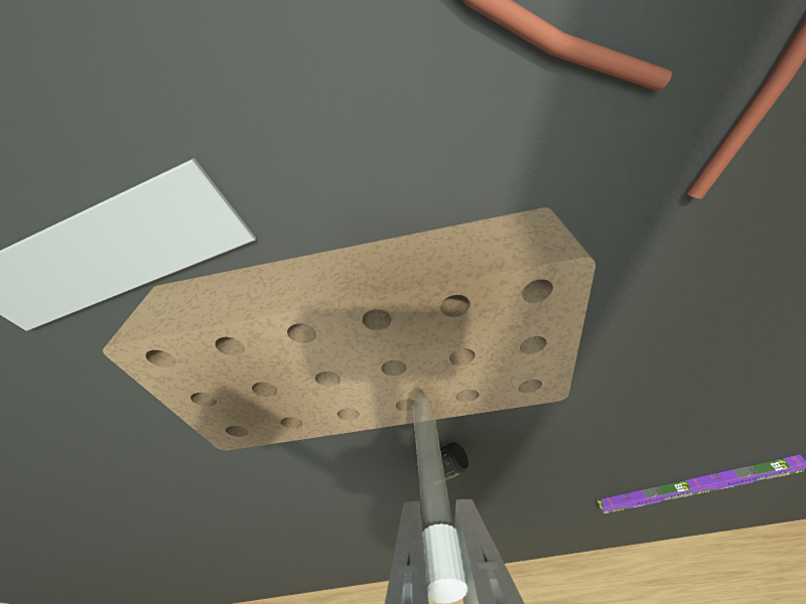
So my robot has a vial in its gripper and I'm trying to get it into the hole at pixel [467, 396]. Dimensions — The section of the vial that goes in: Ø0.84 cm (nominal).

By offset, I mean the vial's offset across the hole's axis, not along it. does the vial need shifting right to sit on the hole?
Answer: yes
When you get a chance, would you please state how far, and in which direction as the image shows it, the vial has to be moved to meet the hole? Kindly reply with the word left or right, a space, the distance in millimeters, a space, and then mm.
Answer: right 21.3 mm
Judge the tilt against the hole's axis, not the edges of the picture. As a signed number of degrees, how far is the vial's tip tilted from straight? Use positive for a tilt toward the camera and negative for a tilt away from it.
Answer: -17°
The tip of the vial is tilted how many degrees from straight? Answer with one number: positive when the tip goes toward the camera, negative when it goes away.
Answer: -17°
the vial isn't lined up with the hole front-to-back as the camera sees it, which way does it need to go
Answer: back, away from the camera
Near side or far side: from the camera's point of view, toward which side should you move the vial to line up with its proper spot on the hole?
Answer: Far side
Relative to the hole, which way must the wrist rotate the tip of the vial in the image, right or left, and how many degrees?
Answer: Right, 2 degrees
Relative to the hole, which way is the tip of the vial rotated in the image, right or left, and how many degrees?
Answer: Left, 2 degrees
